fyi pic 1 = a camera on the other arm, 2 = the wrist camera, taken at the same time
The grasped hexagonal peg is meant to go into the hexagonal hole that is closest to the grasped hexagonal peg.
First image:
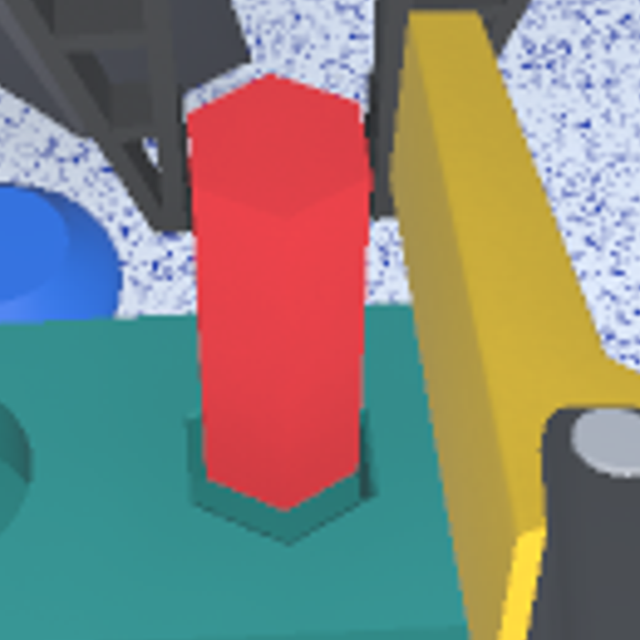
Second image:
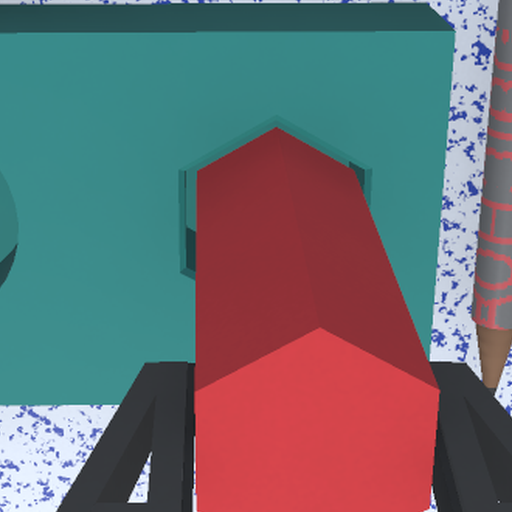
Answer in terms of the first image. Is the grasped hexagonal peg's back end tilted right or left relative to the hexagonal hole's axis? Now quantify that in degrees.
0.3° left

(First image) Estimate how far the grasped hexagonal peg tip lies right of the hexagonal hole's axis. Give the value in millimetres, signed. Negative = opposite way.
0

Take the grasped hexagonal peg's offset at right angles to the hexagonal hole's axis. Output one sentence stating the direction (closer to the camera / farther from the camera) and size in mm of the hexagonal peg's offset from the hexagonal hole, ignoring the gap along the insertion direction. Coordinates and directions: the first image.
The hexagonal peg is 2 mm farther from the camera.
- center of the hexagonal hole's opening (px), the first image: [280, 453]
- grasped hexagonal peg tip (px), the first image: [278, 438]
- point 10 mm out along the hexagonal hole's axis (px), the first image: [280, 417]
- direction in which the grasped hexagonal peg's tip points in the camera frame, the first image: [0.06, 0.69, 0.72]
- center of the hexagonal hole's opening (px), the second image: [274, 221]
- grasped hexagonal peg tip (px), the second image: [274, 213]
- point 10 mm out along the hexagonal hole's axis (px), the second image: [278, 244]
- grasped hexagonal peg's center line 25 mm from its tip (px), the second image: [285, 276]
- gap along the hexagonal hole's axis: 2 mm
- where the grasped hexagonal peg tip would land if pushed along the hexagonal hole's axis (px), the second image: [274, 209]
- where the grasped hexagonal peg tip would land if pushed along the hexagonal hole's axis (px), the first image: [278, 443]
